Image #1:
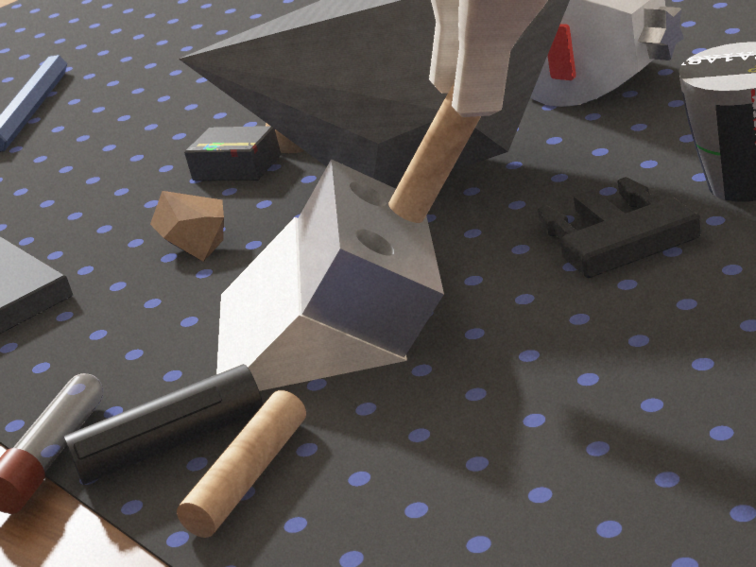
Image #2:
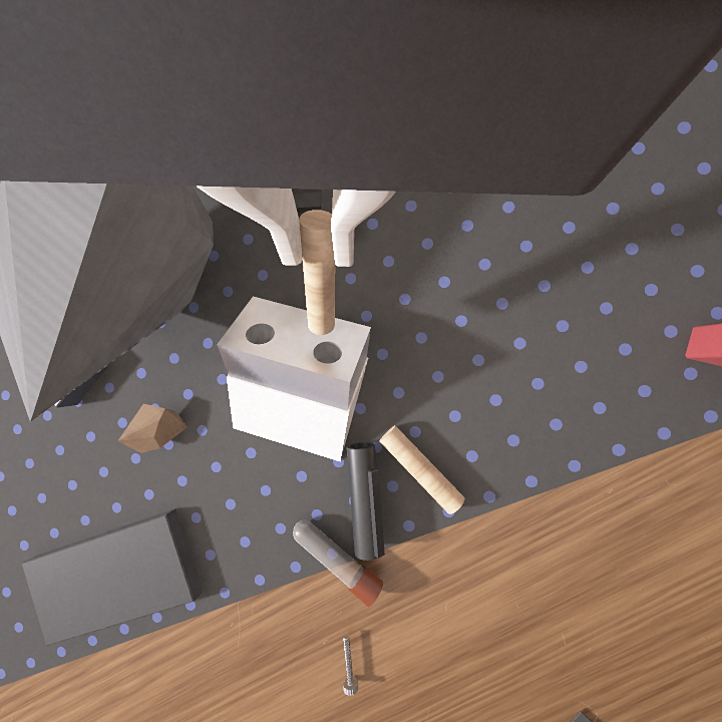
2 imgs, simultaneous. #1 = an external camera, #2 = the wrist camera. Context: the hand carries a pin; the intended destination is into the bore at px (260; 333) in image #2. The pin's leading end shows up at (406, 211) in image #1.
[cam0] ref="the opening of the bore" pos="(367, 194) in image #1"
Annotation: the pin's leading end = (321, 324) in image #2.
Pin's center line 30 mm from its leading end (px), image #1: (457, 117)
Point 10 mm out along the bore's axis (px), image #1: (384, 165)
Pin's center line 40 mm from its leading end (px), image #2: (318, 235)
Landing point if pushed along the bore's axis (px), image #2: (321, 341)
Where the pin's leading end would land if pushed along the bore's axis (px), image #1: (388, 241)
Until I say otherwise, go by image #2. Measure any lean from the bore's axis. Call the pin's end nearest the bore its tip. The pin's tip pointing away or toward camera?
away
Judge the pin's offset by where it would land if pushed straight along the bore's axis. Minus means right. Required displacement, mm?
24.7 mm
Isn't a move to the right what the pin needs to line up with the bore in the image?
No
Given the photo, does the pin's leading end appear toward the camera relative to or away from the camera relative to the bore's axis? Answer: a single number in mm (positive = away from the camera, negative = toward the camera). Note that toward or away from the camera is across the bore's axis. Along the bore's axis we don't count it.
-8.3
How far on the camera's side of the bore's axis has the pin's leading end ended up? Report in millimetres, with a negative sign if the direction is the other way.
8.3
